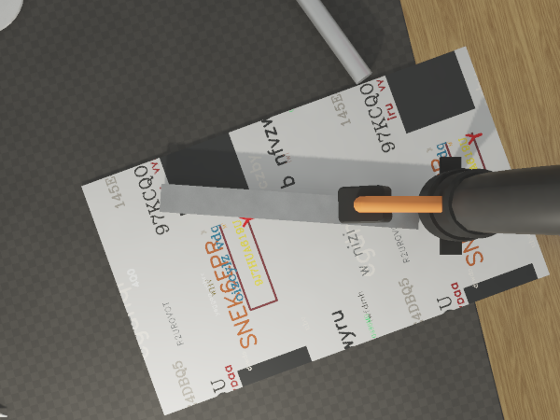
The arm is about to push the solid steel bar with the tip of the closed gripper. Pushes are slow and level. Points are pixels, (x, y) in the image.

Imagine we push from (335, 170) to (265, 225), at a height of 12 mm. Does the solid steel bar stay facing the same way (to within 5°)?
Yes.
